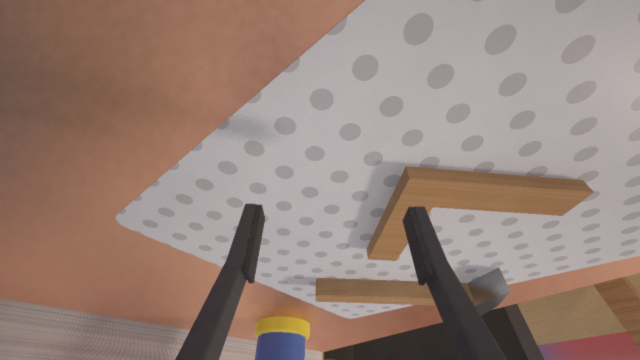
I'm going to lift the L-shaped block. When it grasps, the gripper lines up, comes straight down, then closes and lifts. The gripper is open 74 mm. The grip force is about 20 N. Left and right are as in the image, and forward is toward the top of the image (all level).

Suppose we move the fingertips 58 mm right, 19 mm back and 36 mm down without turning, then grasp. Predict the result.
A finger hits the L-shaped block on the way in.

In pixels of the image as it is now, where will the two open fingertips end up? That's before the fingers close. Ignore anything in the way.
(363, 184) and (472, 185)

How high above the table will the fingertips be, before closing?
6 mm
